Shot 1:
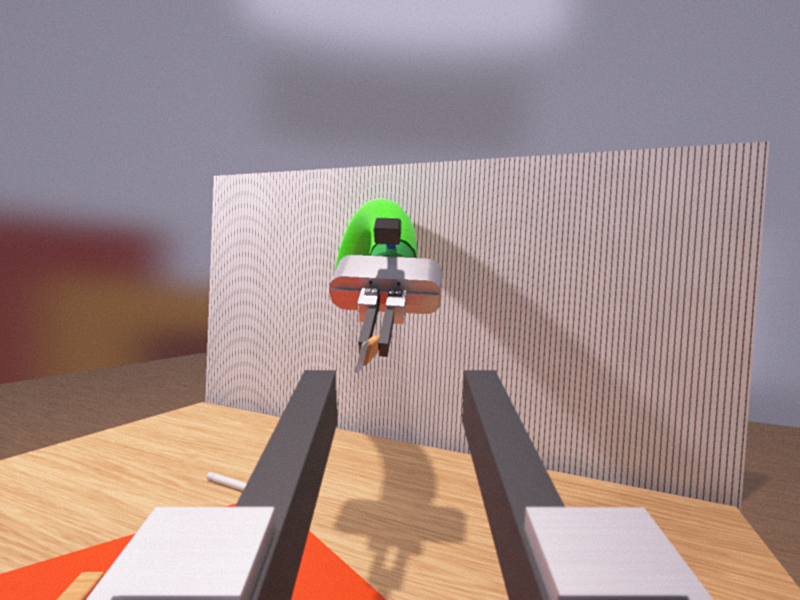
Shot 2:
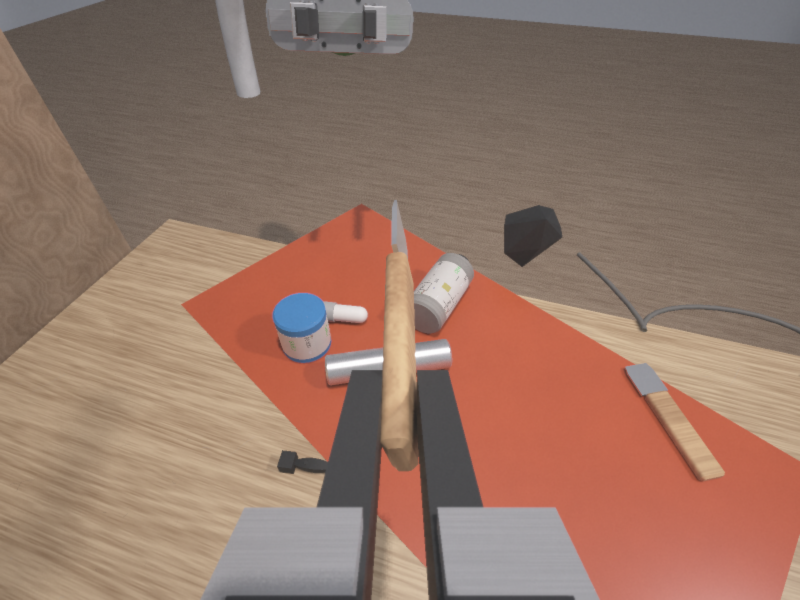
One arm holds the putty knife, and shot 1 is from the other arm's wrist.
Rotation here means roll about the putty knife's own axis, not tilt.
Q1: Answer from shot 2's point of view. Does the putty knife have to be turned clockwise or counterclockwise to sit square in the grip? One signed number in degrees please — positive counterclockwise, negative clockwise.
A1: -10.7
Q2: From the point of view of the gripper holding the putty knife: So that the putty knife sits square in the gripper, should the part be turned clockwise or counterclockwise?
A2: clockwise
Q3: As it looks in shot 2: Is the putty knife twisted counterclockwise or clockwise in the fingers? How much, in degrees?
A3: counterclockwise, 10.7°
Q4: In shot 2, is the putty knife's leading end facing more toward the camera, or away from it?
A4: away
